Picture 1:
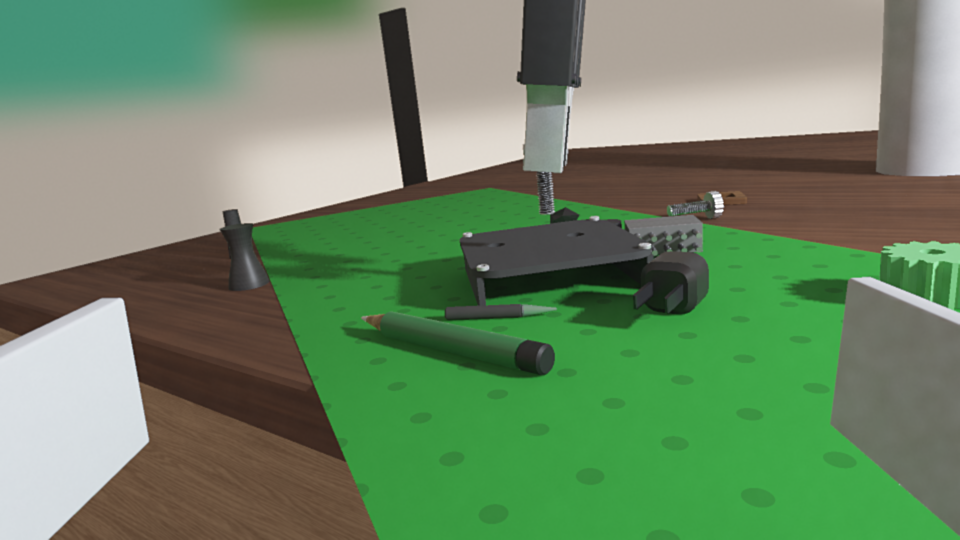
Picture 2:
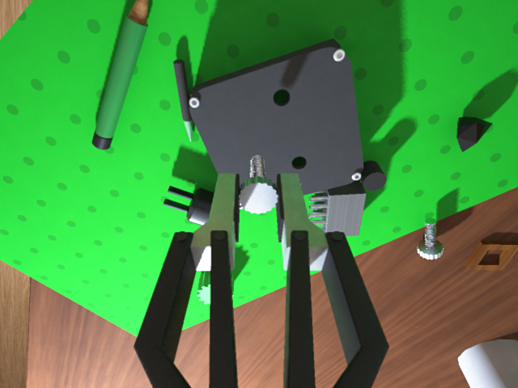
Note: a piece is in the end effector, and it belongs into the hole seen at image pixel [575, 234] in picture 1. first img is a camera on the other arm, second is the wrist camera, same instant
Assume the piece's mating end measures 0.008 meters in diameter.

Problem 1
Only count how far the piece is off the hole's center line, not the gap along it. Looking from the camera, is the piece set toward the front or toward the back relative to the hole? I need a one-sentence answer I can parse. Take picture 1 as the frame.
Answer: It is set toward the front.

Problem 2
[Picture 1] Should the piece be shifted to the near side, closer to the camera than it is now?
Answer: No

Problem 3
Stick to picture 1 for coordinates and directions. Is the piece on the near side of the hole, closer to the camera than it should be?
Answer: Yes

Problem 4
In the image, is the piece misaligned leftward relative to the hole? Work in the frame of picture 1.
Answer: Yes

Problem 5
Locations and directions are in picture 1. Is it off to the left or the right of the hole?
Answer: left
